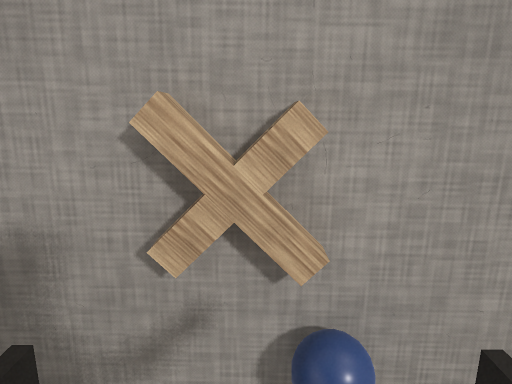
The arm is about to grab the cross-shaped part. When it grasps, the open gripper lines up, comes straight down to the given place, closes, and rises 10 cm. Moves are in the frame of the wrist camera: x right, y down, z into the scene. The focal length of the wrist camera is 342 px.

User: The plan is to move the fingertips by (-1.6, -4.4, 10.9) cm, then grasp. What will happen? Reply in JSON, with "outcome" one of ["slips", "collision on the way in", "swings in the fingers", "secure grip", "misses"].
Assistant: {"outcome": "secure grip"}
